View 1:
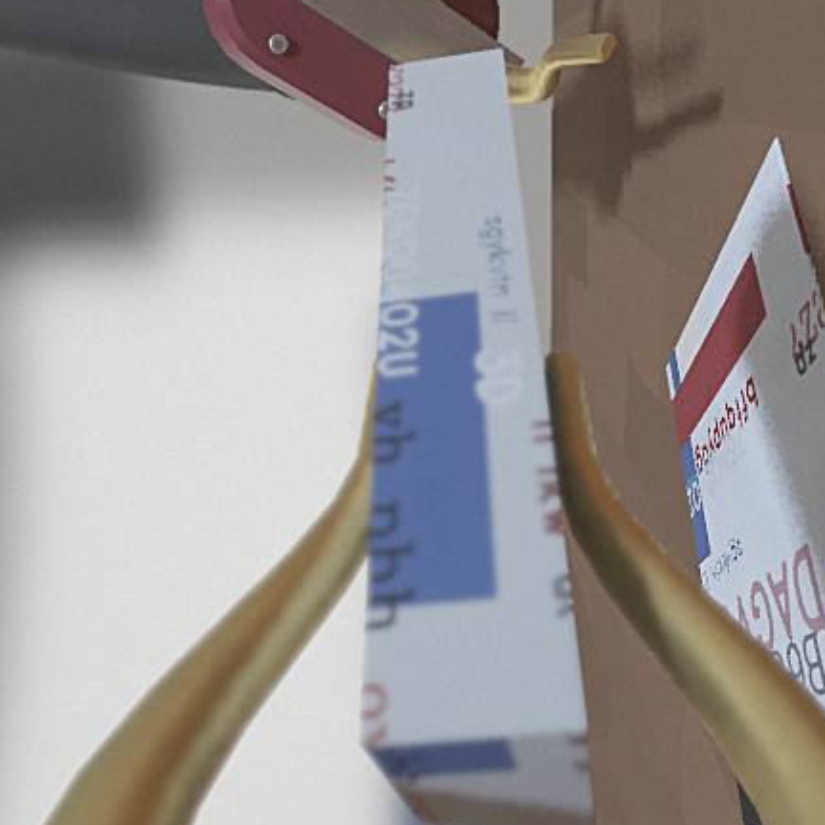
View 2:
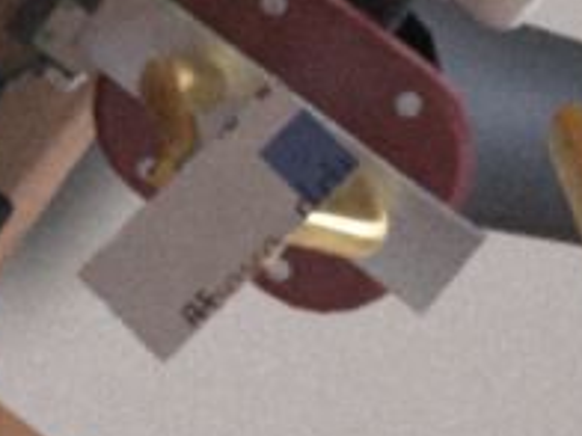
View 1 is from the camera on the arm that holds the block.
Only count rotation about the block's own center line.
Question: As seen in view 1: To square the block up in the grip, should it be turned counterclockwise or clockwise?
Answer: clockwise
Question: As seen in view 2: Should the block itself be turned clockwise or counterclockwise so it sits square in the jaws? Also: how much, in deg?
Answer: counterclockwise, 7°
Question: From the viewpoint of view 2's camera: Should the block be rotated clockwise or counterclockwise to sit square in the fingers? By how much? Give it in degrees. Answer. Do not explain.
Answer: counterclockwise, 7°
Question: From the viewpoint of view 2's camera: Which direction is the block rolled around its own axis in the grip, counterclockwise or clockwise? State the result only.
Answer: clockwise
